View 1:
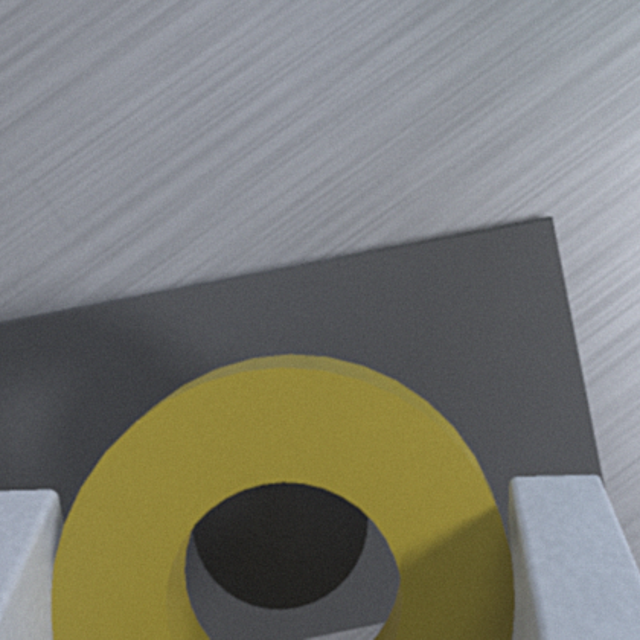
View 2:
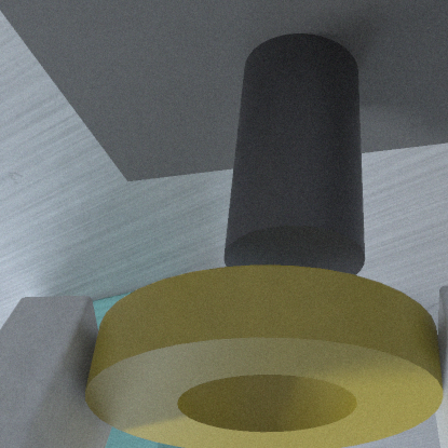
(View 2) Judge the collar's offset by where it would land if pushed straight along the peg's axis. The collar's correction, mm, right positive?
3 mm

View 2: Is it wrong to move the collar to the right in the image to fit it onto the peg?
No

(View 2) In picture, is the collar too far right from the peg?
No

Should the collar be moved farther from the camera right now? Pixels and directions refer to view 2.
Yes

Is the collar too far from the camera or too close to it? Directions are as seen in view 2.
Too close to the camera, by 1 mm.

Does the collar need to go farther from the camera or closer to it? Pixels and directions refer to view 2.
Farther from the camera, by 1 mm.
